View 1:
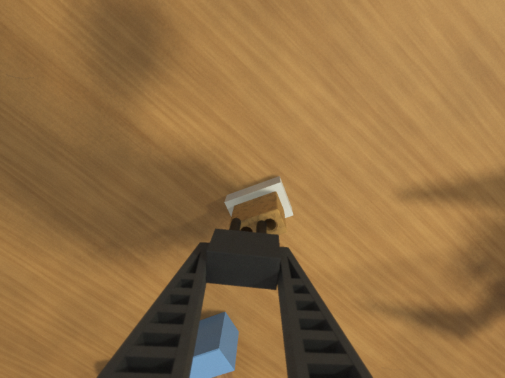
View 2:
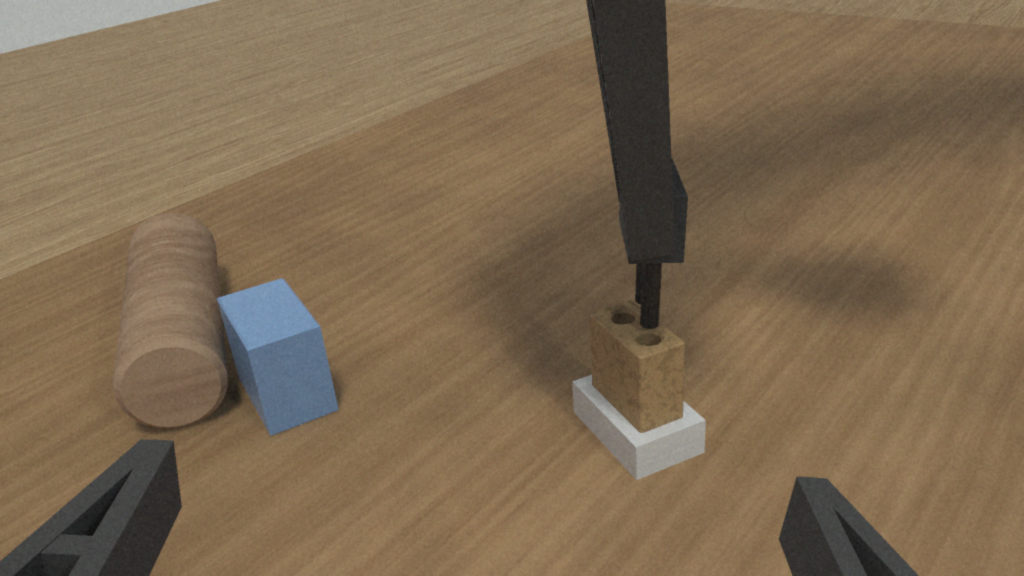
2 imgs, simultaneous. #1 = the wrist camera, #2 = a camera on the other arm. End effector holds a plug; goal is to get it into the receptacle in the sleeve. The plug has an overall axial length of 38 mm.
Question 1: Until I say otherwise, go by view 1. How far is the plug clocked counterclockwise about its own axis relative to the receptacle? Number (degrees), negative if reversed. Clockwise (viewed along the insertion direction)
-26
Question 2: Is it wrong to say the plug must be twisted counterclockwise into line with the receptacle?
No
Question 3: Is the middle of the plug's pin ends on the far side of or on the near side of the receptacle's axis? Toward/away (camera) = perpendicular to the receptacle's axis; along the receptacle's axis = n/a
near side
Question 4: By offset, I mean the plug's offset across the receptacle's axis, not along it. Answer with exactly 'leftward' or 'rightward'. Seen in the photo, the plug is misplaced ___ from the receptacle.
leftward
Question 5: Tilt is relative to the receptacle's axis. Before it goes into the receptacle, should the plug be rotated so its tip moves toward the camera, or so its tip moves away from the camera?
It should be rotated so its tip moves toward the camera.
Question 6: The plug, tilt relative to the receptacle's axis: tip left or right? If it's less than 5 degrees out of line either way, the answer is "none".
none
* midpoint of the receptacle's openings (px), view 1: (257,229)
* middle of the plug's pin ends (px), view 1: (248,223)
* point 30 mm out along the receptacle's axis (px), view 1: (255,268)
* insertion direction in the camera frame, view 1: [0.05, -0.36, 0.93]
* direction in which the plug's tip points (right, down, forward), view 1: [0.05, -0.32, 0.95]
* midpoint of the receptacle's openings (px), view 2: (635,326)
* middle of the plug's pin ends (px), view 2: (646,312)
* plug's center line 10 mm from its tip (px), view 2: (648,278)
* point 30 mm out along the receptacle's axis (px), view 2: (634,220)
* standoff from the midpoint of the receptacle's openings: 1.5 mm
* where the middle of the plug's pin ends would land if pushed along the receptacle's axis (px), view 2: (646,316)
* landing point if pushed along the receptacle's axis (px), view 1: (249,222)
